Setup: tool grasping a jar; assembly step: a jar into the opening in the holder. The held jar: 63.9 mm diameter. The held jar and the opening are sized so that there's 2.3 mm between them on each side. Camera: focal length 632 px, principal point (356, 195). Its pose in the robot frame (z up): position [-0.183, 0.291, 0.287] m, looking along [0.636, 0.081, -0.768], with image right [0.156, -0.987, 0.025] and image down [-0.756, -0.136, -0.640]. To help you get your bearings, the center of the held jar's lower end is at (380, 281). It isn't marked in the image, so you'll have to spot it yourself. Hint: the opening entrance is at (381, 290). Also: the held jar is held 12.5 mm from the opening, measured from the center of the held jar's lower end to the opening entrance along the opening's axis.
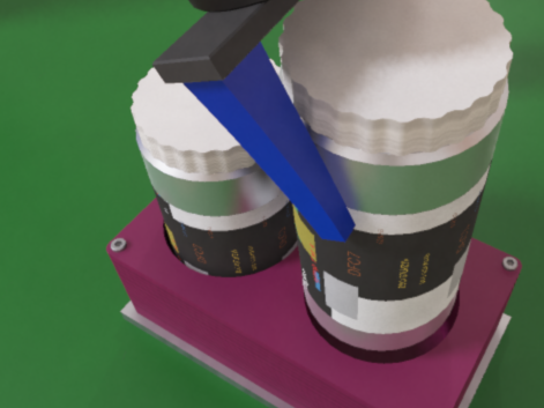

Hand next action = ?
Tilt the jar's rear end 3° further from the camera, pivoting on its lower end. Move the jar 3 mm further from the camera. Then guide it straight in.
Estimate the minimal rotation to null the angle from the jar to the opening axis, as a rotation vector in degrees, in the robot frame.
[1, 3, 0]
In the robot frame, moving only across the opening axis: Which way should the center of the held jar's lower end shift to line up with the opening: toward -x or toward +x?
+x
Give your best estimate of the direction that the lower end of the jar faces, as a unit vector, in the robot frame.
[0.04, -0.02, -1.00]
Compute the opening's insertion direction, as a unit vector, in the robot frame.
[0.00, 0.00, -1.00]
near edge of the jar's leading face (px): (373, 347)
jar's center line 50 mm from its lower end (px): (384, 210)
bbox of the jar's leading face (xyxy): [309, 223, 451, 347]
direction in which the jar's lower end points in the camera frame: [0.00, 0.61, 0.79]
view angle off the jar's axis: 30°
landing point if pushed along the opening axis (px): (378, 296)
